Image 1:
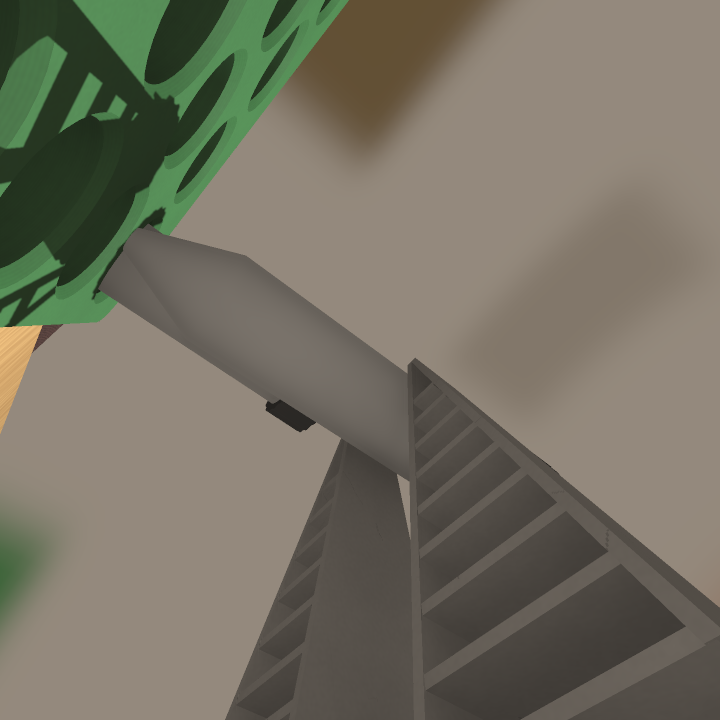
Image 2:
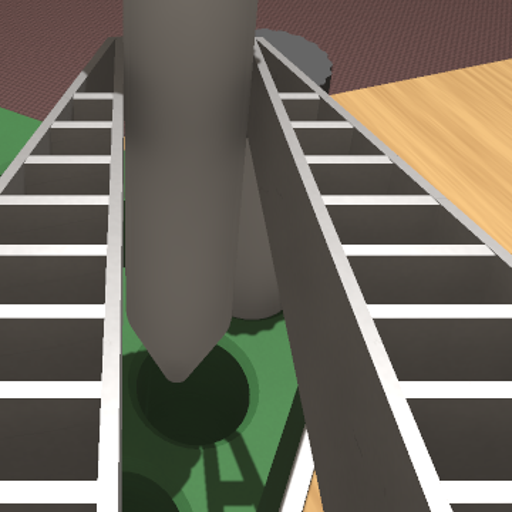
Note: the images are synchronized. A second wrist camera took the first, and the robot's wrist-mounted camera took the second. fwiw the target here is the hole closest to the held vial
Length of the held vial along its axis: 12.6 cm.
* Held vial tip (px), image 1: (131, 238)
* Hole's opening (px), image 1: (105, 241)
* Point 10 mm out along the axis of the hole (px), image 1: (146, 270)
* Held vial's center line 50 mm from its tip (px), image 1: (317, 366)
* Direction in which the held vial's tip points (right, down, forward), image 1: [-0.77, -0.55, -0.32]
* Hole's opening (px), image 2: (193, 382)
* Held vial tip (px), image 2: (176, 371)
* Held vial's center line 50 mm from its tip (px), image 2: (182, 205)
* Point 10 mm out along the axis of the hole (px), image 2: (194, 354)
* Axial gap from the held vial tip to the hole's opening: 4.0 mm
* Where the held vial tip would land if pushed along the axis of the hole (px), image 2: (175, 382)
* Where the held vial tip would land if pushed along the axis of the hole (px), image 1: (113, 226)

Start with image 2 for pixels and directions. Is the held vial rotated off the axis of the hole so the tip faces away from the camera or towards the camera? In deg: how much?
Towards, 2°

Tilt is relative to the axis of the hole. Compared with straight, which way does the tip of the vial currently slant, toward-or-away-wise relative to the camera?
Toward the camera

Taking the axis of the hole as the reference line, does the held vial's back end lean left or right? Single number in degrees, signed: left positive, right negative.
0

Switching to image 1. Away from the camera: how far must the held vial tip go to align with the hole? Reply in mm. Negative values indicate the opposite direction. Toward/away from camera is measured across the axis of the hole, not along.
1.9

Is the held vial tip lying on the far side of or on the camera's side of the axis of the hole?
Camera's side
